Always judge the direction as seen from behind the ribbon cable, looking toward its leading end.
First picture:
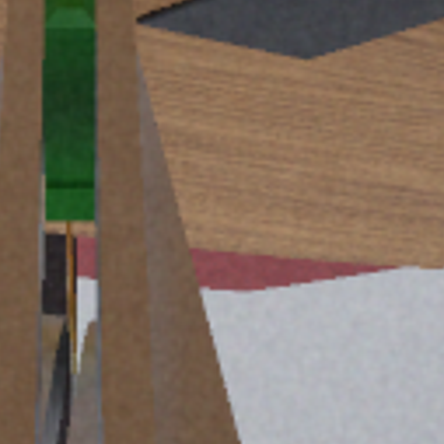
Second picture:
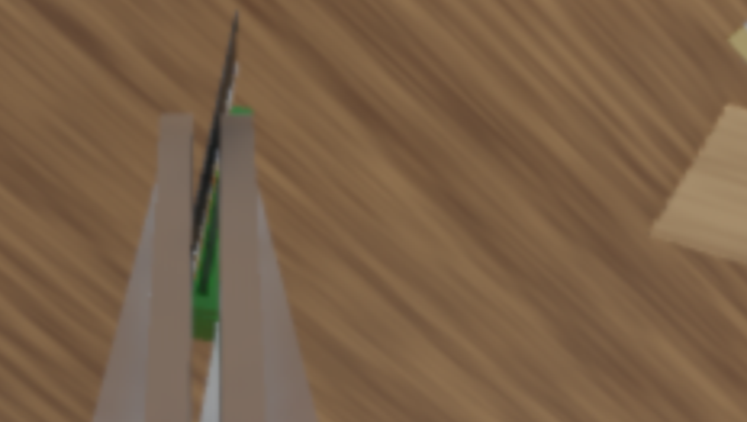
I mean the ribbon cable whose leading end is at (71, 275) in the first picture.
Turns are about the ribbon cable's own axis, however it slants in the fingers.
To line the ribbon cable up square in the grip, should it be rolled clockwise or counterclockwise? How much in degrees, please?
11° counterclockwise
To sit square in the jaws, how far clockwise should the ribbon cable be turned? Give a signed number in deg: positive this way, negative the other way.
-11
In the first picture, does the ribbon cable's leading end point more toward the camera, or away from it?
toward
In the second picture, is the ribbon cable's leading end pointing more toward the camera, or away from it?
away
